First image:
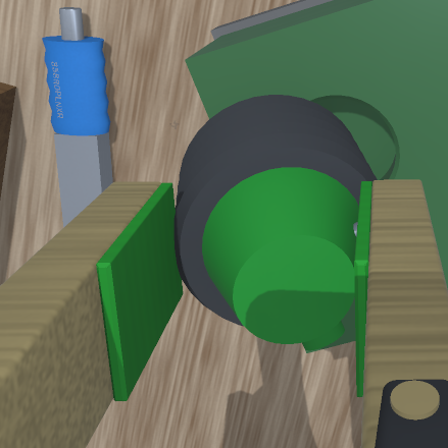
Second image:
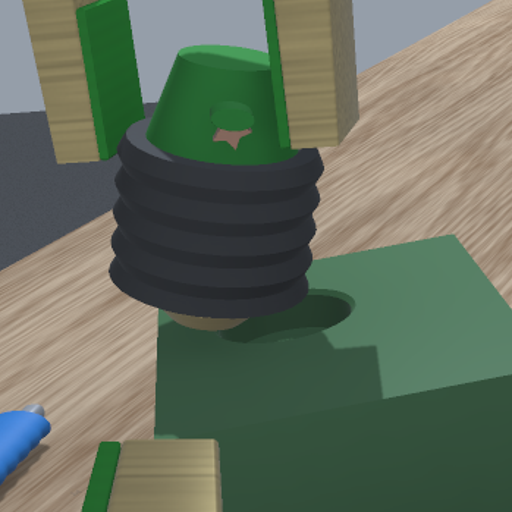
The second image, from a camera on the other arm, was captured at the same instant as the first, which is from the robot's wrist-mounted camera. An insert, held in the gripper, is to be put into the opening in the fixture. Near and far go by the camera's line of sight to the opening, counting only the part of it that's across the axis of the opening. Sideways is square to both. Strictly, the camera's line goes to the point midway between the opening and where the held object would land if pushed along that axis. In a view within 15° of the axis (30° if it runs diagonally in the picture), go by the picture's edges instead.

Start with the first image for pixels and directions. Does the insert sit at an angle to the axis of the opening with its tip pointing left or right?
left
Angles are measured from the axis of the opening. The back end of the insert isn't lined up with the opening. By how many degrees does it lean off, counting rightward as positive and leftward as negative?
+15.1°
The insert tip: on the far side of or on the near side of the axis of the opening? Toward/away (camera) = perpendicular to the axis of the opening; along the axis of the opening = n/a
far side
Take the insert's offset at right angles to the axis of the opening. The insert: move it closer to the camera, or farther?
Closer
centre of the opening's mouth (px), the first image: [338, 154]
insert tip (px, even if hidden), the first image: [271, 166]
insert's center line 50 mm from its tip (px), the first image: [294, 281]
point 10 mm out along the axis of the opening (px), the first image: [332, 170]
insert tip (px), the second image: [205, 314]
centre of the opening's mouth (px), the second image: [283, 314]
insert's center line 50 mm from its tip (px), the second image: [229, 72]
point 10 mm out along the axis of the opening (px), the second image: [275, 268]
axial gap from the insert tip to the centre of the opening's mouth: 2.3 mm
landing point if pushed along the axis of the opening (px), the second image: [208, 325]
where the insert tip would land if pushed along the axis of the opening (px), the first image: [273, 163]
